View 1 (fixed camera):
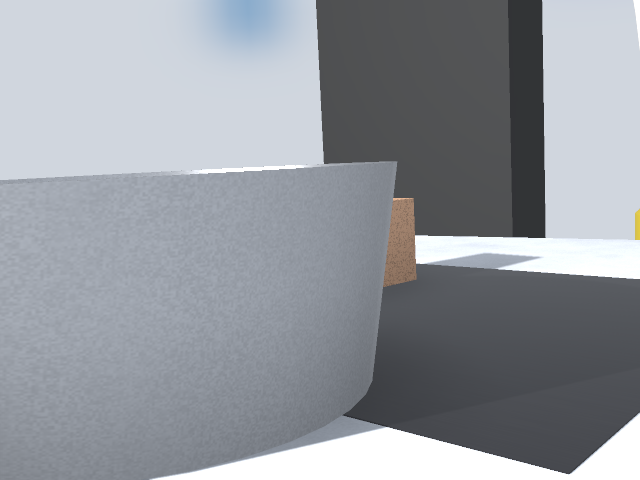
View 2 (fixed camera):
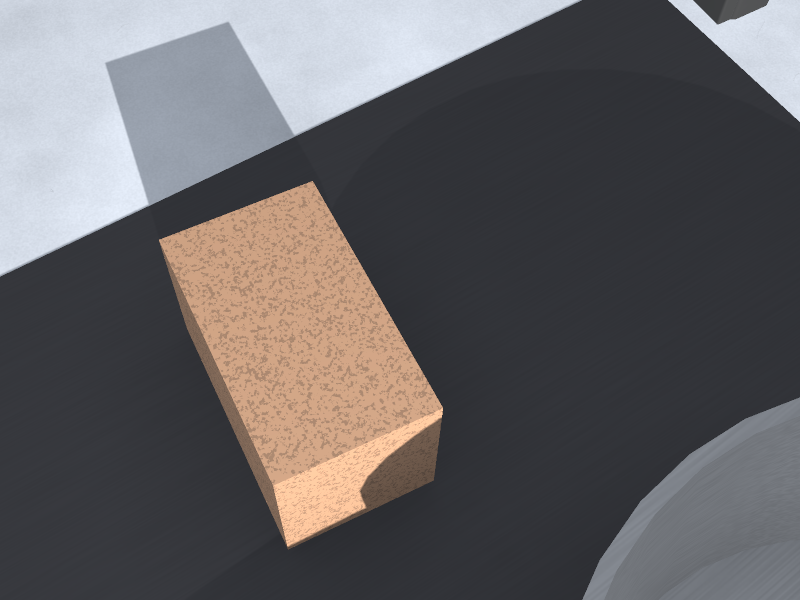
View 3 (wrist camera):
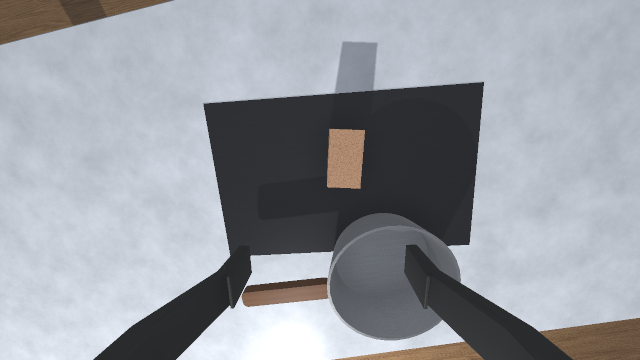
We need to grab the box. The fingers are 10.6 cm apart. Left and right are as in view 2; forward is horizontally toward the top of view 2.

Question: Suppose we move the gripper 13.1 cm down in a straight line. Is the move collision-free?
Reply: Yes
